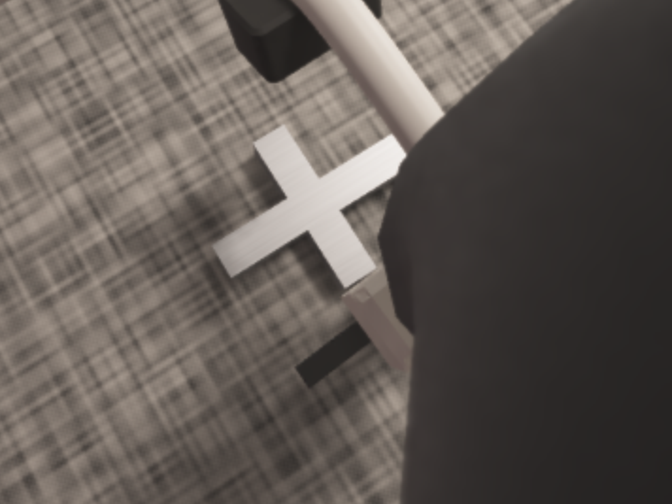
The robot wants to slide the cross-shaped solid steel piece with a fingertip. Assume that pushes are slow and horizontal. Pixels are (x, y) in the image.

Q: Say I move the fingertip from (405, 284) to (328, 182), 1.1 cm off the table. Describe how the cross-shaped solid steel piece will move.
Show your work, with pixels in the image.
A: In the image, it goes mostly up.
The center of mass is at (312, 207).
The push's line passes right of the center of mass.
Pushing up, right of the center of mass, turns it counterclockwise.
Answer: It slides, and turns counterclockwise by about 15° (seen from above).
